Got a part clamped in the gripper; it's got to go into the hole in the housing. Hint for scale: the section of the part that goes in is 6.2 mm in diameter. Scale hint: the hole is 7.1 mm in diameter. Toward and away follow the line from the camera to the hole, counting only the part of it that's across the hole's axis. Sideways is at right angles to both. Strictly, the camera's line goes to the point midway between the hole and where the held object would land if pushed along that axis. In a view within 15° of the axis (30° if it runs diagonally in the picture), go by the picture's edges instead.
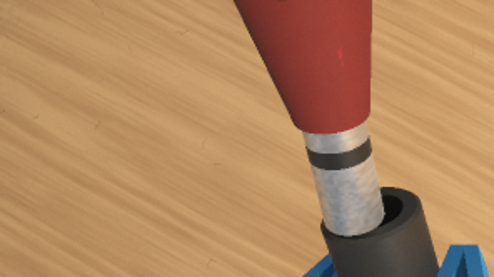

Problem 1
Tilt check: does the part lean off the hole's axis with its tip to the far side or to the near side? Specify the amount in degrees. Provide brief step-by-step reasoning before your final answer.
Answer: If it were straight, the part would be seen about 58° from end-on
It's seen about 54° from end-on
Its back end leans 58 - 54 = 4° to the near side, so its tip points to the far side
=> Far side, 4 degrees
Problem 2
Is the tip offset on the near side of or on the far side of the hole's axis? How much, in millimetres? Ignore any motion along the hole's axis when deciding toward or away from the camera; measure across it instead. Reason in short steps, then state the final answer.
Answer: Tip at [355, 219], hole at [370, 212]
Gap along the axis ≈ 0.4 mm
Pushed straight in, it lands at [356, 222]
Its miss has a component of 6.1 px to the near side
Scale that way ≈ 4.74 px/mm
Offset = 6.1 / 4.74 = 1.3 mm
=> Near side, 1.3 mm
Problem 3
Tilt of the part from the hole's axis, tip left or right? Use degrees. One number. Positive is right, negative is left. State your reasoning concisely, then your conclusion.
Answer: Tip at [355, 219]
20 mm back along its center line: [319, 59]
If it were straight, that would be at [301, 57]
The difference has a component of 16.9 px right
At about 11.02 px/mm, that's 16.9 / 11.02 = 1.5 mm
Its back end leans asin(1.5 / 20) = 4° that way, so its tip points left
=> -4
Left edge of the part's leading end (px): [325, 226]
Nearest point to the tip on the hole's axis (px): [369, 208]
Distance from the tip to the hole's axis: 2.2 mm
